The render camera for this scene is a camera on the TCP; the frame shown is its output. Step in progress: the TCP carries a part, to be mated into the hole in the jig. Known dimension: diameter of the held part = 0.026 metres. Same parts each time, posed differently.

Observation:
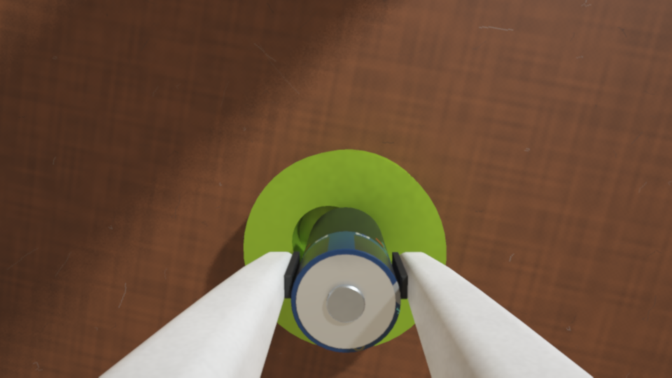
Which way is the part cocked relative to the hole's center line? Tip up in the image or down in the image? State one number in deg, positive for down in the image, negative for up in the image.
-2
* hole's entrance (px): [328, 242]
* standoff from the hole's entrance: 3.0 mm

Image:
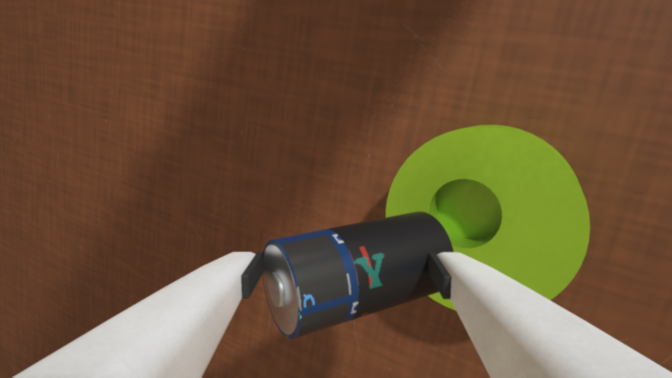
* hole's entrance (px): [464, 214]
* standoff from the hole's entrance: 34.2 mm

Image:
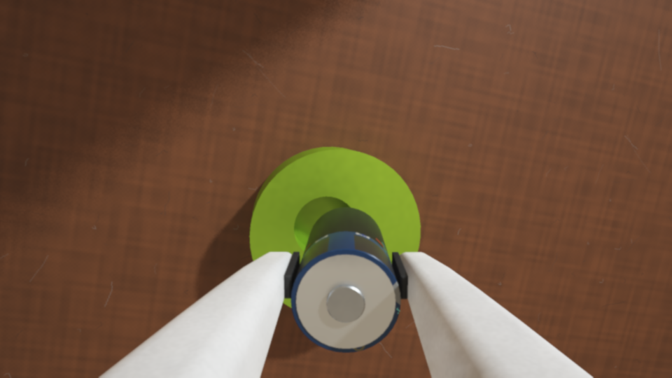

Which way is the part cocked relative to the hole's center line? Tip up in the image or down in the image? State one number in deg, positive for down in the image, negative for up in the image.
-1
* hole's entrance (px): [326, 228]
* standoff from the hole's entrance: 30.1 mm

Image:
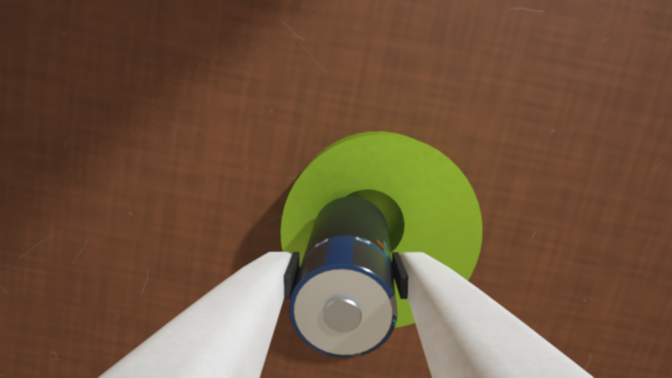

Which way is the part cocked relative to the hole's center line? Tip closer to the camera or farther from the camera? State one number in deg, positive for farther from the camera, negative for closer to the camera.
-7
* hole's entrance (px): [367, 225]
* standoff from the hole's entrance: 5.7 mm

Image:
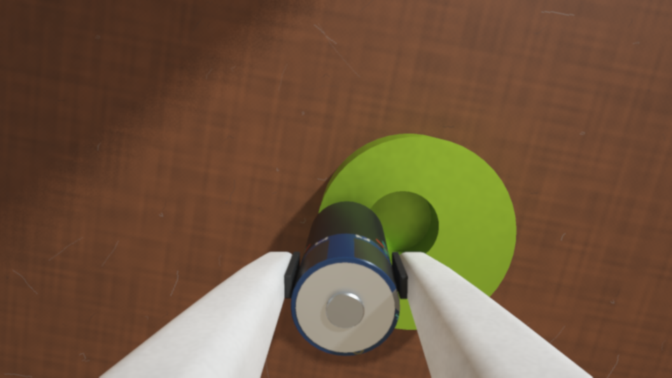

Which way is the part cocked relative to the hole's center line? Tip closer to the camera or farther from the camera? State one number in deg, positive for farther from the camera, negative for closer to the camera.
-3
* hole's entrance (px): [401, 227]
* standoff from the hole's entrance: 6.9 mm

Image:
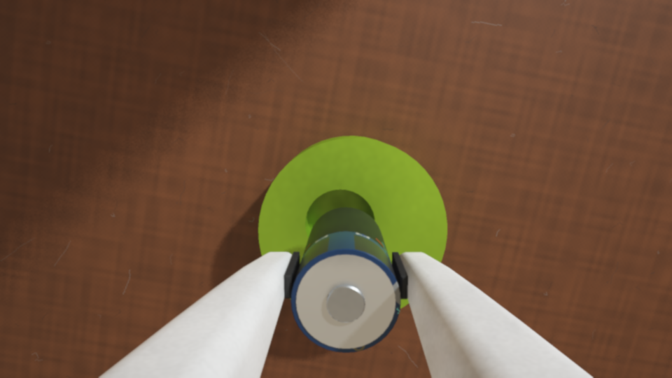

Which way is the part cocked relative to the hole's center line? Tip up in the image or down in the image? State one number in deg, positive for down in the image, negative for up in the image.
0
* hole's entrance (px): [340, 224]

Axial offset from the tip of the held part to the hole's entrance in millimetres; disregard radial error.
Can't tell exactly when looking along the axis: about 11 to 28 mm. A side view would settle it.

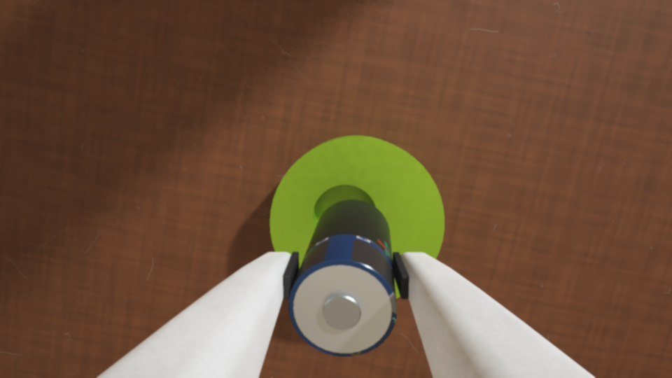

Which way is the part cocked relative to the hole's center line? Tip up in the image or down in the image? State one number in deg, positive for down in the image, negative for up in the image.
-6
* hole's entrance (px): [344, 216]

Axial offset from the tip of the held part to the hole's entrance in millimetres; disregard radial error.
Can't tell exactly when looking along the axis: about 24 to 43 mm. A side view would settle it.

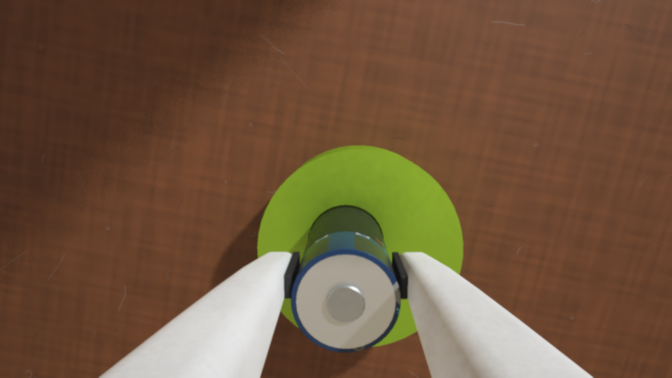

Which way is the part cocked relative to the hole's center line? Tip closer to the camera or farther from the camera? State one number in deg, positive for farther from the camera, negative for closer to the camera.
0
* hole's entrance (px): [345, 242]
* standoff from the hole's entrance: 1.5 mm
